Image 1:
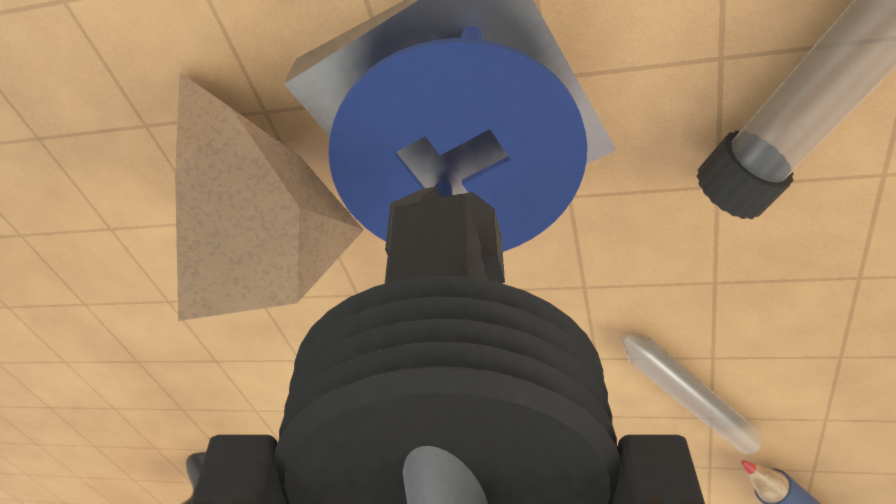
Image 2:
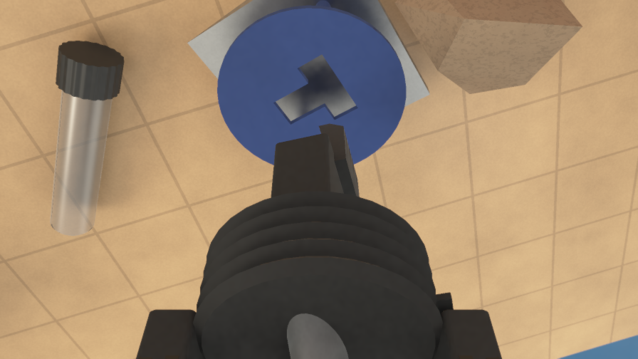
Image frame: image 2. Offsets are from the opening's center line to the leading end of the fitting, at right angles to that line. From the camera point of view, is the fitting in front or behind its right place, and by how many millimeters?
Behind, 3.2 mm

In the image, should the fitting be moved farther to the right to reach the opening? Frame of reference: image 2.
No

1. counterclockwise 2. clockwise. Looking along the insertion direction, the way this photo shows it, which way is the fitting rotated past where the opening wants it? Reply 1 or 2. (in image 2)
2

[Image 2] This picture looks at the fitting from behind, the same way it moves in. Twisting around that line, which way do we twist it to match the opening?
Counterclockwise.

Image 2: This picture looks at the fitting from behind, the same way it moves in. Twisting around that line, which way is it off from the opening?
Clockwise.
